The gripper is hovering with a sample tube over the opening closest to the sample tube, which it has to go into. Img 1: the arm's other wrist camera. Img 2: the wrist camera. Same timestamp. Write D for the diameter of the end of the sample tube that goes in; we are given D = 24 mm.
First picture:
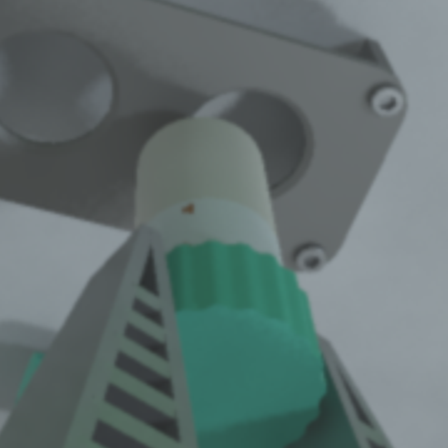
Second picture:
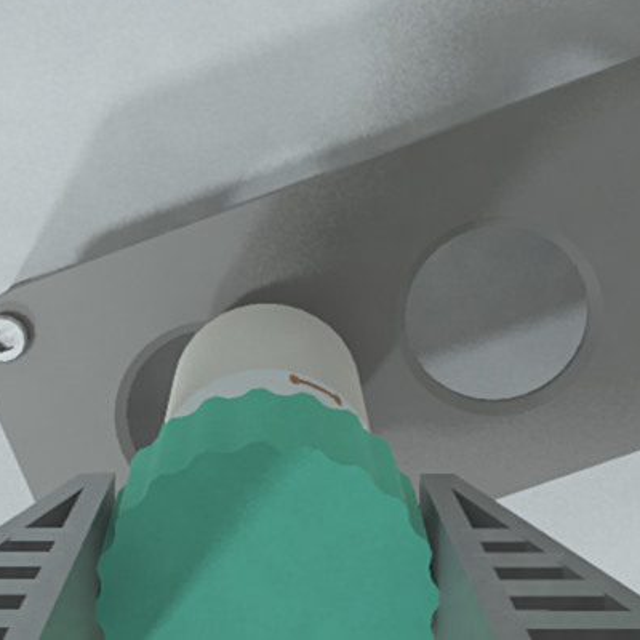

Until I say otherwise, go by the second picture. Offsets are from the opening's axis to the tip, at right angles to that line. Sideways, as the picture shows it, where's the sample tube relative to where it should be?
Too far right
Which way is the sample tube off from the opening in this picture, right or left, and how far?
Right, 6.4 mm
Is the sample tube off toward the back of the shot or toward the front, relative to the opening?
Toward the front
